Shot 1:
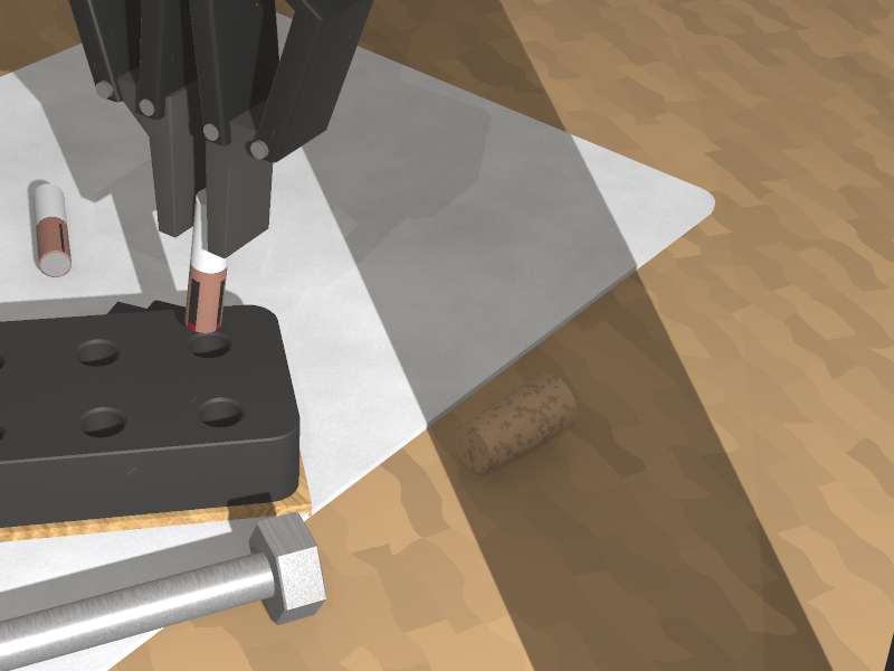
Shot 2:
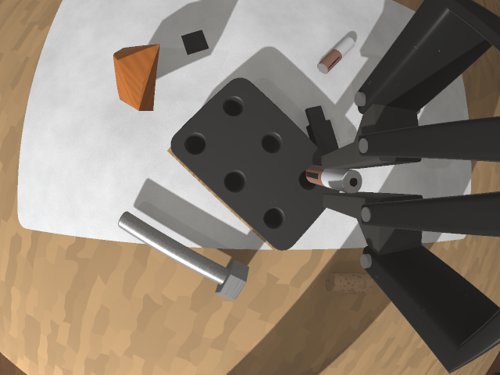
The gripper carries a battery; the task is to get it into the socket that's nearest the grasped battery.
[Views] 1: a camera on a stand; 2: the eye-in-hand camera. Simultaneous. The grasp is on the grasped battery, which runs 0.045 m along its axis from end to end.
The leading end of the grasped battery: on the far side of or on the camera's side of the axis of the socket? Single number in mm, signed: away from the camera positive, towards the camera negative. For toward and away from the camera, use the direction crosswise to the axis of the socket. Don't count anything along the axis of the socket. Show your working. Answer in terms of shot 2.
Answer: Shot 2: tip at [313, 174], socket at [308, 179]
Shot 1: tip at [203, 322], socket at [209, 344]
Let g be the gap along the axis, d the offset away from shot 2's camera, and s the offset downward in shot 2
s ≈ -3.0 mm
In shot 2 it looks 3.1 mm out along the axis: 0.36 g + 0.93 d + 0.02 s = 3.1
In shot 1 it looks 6.4 mm out along the axis: 0.81 g + 0.47 d - 0.35 s = 6.4
Solving: g = 6.0 mm, d = 1.1 mm
Final answer: 1.1
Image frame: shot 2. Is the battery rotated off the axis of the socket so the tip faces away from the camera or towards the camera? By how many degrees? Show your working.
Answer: If it were straight, the battery would be seen about 22° from end-on
It's seen about 23° from end-on
Its rear end leans 23 - 22 = 1° away from the camera, so its tip points towards the camera
Final answer: Towards, 1 deg
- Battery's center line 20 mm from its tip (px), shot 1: [208, 267]
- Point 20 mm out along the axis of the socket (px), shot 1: [208, 287]
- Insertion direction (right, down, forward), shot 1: [-0.06, 0.81, 0.58]
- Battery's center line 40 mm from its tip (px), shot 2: [348, 181]
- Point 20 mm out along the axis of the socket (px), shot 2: [322, 178]
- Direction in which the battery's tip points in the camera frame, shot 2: [-0.17, -0.14, 0.97]
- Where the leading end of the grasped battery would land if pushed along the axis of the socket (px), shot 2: [310, 174]
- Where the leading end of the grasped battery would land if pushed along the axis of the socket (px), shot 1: [203, 339]
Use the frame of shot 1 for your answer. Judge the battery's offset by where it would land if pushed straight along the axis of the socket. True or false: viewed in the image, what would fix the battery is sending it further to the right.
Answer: True
